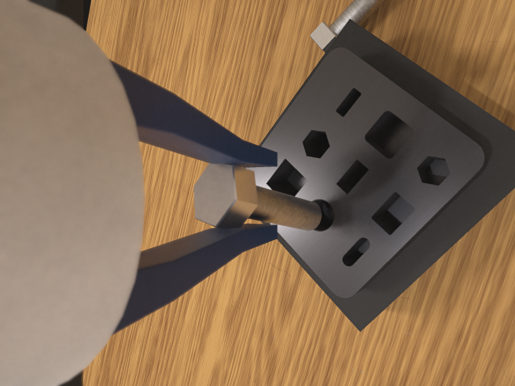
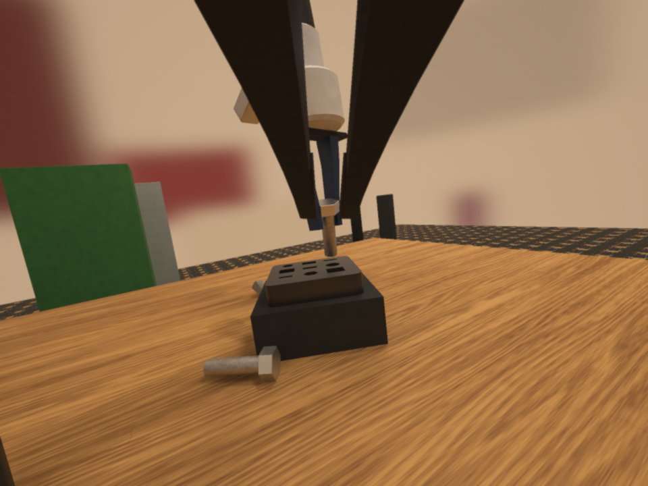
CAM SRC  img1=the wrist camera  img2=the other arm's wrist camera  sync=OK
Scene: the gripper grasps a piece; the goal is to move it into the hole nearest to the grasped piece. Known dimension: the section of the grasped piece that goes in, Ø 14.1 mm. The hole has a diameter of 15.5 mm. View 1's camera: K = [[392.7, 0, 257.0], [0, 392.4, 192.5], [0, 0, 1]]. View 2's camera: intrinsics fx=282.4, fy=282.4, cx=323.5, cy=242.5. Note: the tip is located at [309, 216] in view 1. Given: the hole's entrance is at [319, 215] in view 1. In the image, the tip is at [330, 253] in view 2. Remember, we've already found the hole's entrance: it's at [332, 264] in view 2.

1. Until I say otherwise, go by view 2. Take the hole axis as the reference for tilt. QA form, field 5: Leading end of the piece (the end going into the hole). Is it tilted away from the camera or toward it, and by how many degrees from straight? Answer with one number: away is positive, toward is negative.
16.0°

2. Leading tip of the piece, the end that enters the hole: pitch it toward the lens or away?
Toward the lens

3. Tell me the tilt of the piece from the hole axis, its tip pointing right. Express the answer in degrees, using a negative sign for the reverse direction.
-1.2

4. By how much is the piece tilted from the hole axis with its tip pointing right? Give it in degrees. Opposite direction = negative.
-1.2
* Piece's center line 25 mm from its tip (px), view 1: [274, 207]
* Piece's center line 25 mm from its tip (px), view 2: [328, 233]
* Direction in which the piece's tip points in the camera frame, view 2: [0.10, 0.90, 0.42]
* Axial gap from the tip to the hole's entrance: 12.1 mm
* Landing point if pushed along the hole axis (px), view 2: [332, 264]
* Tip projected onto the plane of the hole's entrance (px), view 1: [319, 214]

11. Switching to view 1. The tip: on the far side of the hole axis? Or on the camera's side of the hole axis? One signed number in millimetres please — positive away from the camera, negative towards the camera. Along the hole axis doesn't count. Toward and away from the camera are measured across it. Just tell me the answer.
-0.3
